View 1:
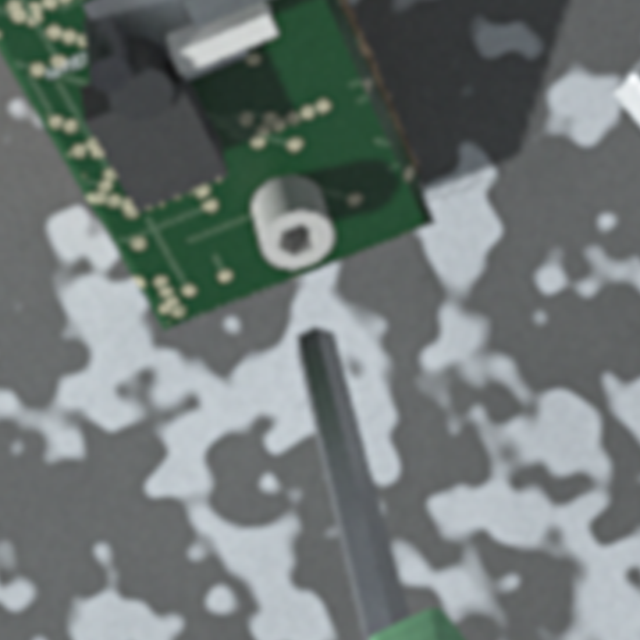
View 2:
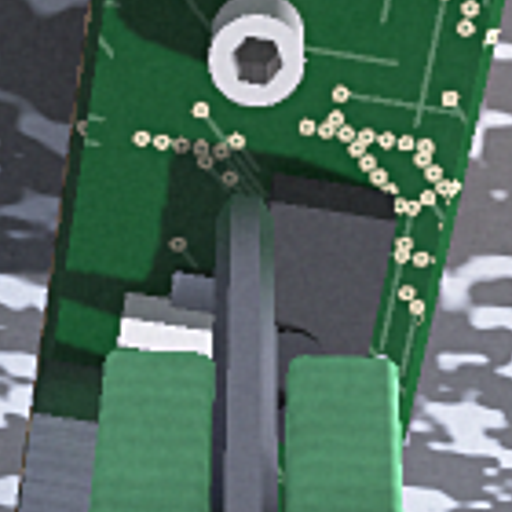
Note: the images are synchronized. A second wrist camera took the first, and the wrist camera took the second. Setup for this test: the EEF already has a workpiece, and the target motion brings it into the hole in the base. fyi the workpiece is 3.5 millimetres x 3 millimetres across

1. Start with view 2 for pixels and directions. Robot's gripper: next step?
Roll the workpiece 8 degrees clockwise, as seen from its back end. Move the workpiece 4.2 mm towards the camera. Then slide it straight in.
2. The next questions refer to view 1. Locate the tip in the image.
(314, 340)
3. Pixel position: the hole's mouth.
(297, 240)
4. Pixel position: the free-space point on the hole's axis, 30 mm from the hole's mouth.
(369, 498)
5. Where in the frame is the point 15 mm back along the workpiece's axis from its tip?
(350, 483)
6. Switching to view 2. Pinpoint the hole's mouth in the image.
(256, 61)
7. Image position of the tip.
(245, 216)
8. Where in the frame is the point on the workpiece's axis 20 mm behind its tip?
(243, 361)
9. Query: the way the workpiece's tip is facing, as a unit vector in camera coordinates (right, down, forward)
[0.03, -0.48, 0.88]
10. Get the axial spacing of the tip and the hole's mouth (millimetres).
16.8
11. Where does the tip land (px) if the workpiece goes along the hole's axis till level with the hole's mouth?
(249, 119)
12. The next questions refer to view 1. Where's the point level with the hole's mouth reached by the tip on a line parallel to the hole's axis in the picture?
(278, 208)
